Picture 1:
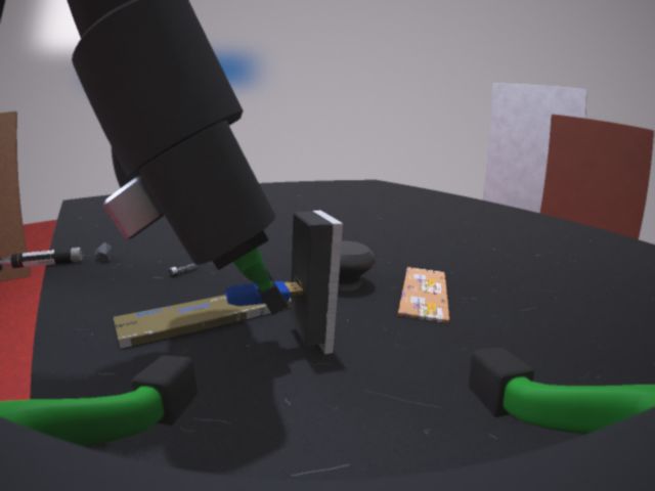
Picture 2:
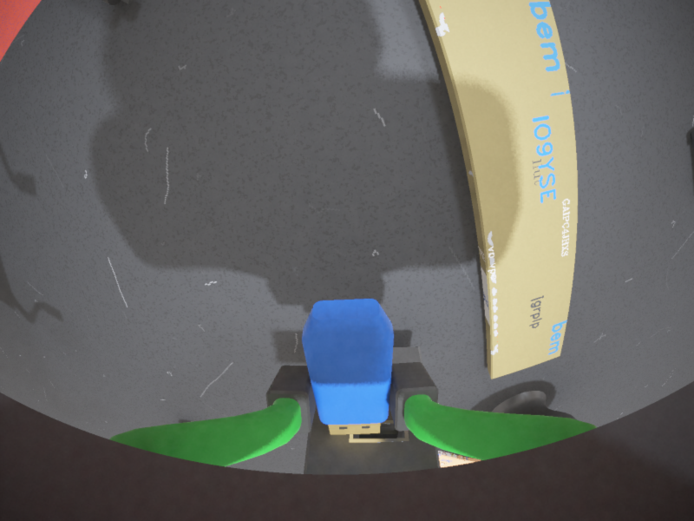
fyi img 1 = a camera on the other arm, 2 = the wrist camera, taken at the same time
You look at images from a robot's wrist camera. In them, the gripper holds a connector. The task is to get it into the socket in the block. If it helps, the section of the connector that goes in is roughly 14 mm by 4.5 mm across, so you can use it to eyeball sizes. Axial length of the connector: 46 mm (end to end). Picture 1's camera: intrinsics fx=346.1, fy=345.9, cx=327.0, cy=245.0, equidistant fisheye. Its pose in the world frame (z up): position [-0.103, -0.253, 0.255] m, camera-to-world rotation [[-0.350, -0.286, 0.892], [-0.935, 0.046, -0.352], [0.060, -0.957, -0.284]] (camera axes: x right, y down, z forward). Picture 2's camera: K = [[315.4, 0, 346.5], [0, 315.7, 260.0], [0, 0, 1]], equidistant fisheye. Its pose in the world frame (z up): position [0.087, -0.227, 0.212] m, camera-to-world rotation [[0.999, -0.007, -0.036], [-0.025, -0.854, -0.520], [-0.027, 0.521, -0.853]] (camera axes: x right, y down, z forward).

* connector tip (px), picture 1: [299, 289]
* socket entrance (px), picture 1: [297, 283]
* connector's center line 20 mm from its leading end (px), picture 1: [268, 292]
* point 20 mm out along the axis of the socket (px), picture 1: [266, 286]
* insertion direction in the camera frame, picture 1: [0.93, -0.05, 0.35]
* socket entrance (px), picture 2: [378, 431]
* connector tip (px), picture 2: [354, 427]
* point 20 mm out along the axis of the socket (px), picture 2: [383, 393]
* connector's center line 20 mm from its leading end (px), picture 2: [351, 389]
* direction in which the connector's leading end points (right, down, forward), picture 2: [0.05, 0.85, 0.52]
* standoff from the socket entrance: 0 mm
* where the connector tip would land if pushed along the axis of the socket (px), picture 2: [354, 428]
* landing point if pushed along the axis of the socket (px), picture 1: [300, 289]

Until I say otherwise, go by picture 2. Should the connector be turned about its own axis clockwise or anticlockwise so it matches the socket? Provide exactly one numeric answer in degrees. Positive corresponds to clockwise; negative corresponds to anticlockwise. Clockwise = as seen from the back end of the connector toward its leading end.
+2

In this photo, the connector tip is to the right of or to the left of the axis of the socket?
left

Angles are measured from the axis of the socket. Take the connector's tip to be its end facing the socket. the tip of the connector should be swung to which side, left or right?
left

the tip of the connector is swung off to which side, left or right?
right

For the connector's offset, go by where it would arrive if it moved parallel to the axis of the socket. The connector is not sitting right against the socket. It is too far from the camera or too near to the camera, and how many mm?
Too far from the camera, by 1 mm.

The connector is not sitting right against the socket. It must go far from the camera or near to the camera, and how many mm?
Near to the camera, by 1 mm.

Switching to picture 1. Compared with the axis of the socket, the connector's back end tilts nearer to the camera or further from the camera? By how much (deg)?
2° nearer
